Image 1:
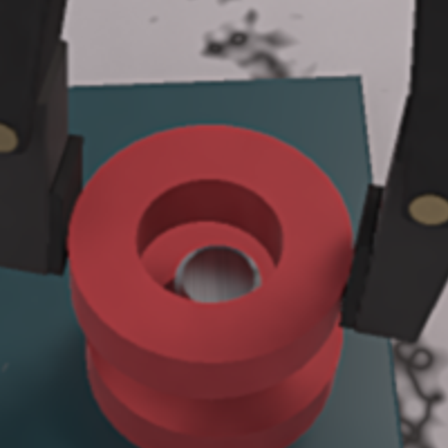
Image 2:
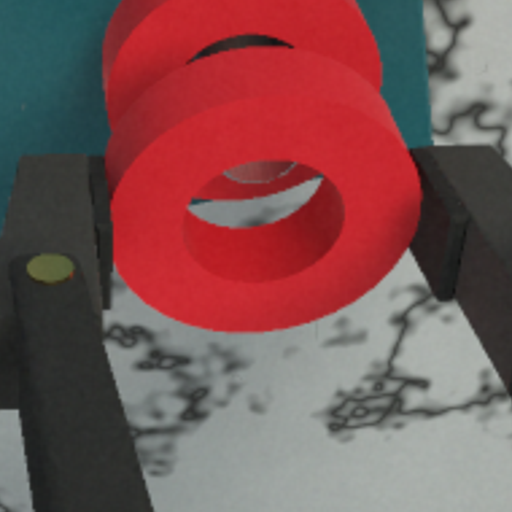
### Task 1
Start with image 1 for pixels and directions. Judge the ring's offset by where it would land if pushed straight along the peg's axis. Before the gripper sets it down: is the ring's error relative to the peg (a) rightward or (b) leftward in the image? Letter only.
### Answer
b
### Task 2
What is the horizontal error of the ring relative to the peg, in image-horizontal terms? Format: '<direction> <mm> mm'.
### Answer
left 1.6 mm
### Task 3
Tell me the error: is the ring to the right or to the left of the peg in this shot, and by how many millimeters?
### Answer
To the left, 1.6 millimeters
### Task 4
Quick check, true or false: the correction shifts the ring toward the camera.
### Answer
False
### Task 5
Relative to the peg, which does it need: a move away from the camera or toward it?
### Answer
away
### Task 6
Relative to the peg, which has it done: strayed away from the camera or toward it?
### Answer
toward
